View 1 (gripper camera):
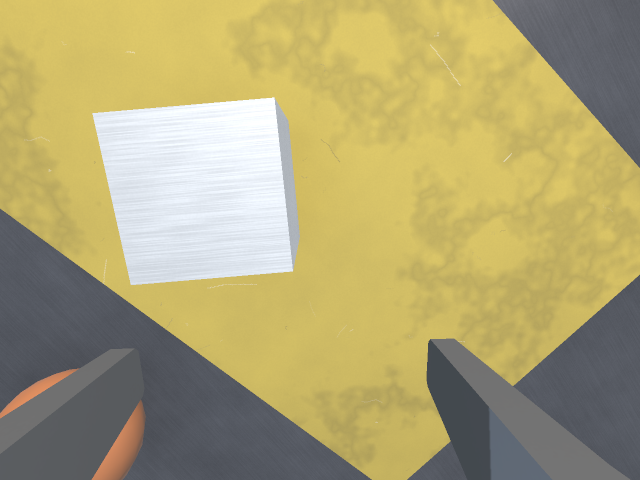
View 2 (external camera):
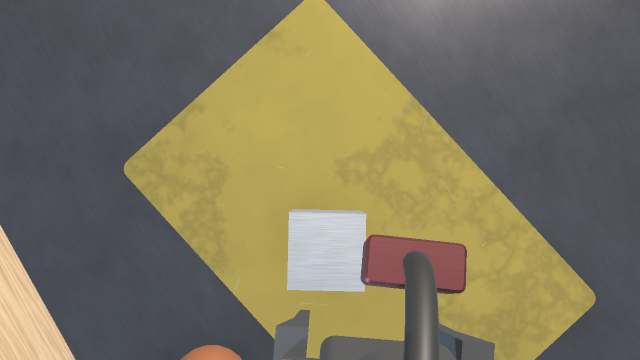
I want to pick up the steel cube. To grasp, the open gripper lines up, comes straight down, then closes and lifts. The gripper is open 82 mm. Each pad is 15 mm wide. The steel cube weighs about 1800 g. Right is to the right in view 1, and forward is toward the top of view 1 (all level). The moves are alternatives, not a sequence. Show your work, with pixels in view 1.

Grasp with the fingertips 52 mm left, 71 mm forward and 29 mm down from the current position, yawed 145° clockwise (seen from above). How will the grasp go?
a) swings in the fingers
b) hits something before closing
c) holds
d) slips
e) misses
Open fingertips: [34, 194] and [223, 35]
Their height above the table: 67 mm
Way in: clear.
Between the pads: nothing. They close 6 mm short of it.
Answer: e

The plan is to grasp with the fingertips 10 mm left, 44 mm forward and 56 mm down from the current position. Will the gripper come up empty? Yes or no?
Open fingertips: [173, 197] and [367, 191]
Their height above the table: 39 mm
Way in: a finger hits the steel cube at [136, 219].
Answer: Yes
